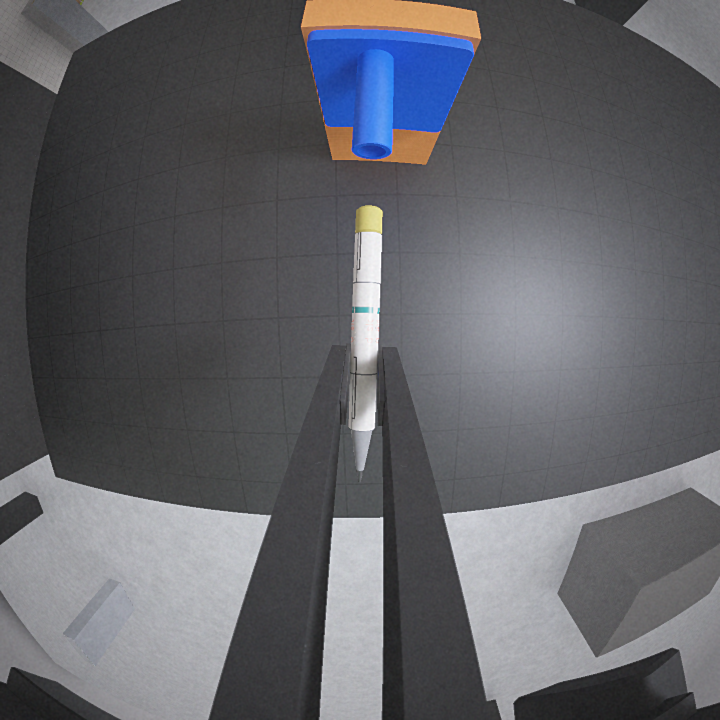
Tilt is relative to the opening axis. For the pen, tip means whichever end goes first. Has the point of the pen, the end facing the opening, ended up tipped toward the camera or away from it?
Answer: Away from it

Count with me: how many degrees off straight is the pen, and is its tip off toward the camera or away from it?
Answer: 3 degrees, away from the camera.
